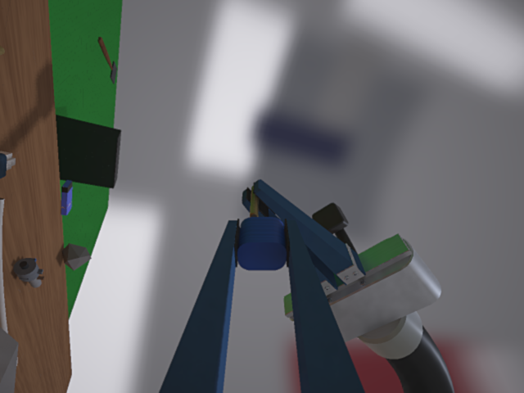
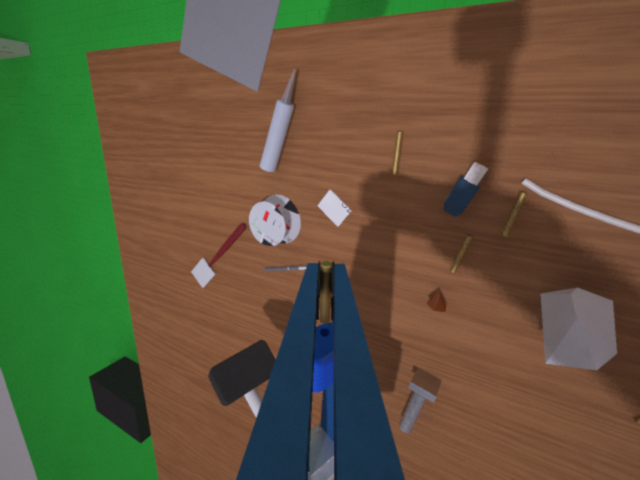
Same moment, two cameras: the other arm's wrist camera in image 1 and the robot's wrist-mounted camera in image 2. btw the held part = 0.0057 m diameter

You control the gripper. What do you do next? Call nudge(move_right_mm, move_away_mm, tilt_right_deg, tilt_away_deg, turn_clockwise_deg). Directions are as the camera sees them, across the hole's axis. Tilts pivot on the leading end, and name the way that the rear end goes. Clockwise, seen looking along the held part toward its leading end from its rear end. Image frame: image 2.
nudge(0.0, 0.0, 0, 0, 0)
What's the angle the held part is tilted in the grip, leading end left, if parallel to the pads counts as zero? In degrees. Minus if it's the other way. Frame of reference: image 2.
0
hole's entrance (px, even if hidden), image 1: (253, 224)
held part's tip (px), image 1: (253, 216)
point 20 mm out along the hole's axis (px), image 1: (254, 207)
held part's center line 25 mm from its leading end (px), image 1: (254, 196)
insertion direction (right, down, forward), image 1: [0.00, 0.53, -0.85]
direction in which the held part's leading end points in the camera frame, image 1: [0.00, 0.53, -0.85]
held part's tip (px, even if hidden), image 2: (324, 321)
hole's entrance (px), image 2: (324, 332)
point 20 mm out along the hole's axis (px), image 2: (325, 305)
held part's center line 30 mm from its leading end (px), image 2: (325, 277)
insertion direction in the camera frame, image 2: [-0.01, 0.84, 0.54]
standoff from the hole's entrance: 8.6 mm
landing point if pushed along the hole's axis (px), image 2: (324, 332)
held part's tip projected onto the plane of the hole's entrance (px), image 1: (253, 224)
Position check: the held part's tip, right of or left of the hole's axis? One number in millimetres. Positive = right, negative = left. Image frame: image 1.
0.0
